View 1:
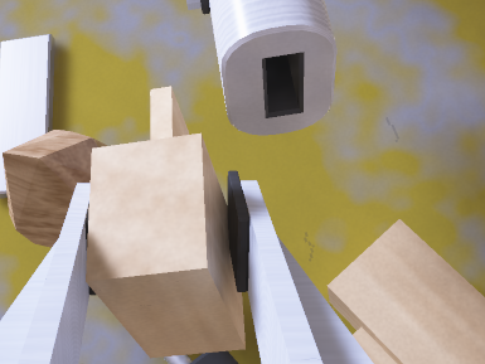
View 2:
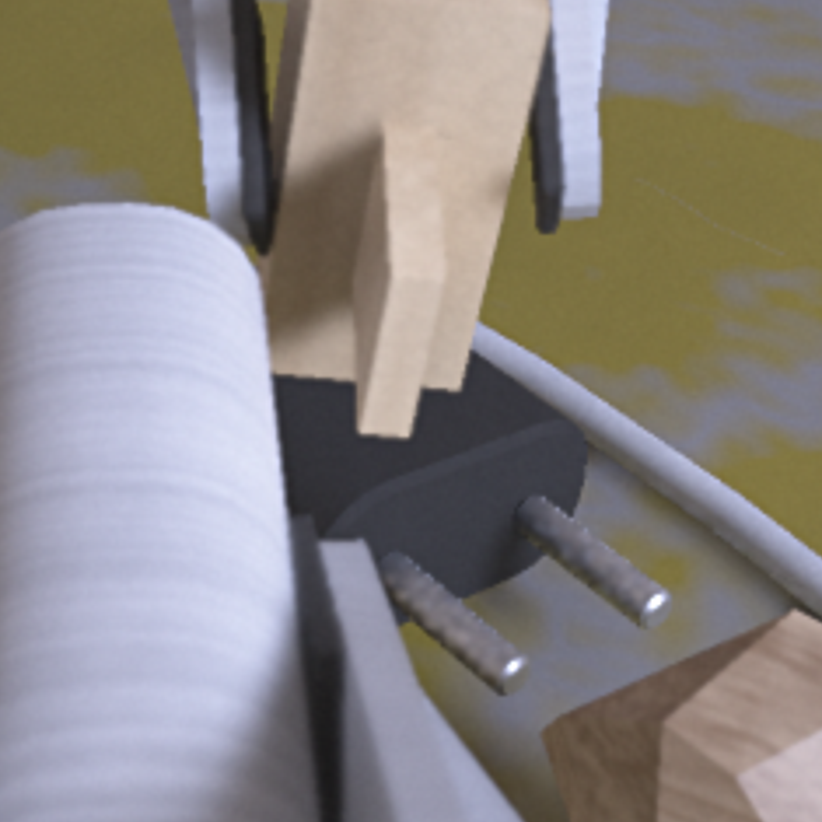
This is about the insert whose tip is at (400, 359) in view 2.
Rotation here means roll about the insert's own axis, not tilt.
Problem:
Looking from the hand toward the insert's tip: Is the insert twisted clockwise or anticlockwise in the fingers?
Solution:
Anticlockwise

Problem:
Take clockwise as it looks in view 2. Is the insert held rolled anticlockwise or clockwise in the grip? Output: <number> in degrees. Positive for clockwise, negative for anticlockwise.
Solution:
+13

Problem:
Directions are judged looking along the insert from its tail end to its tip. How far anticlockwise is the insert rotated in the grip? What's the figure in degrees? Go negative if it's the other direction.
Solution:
+13
